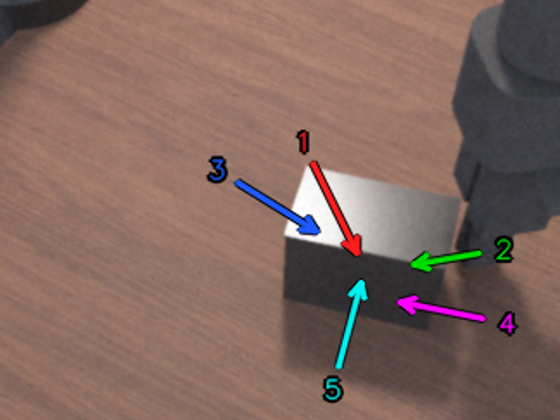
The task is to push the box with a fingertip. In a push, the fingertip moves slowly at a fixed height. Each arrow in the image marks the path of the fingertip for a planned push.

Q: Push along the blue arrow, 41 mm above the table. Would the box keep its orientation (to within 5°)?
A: No

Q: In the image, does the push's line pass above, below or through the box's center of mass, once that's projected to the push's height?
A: Below it

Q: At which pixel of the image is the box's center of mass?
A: (368, 250)

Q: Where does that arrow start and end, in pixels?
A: From (238, 182) to (316, 231)
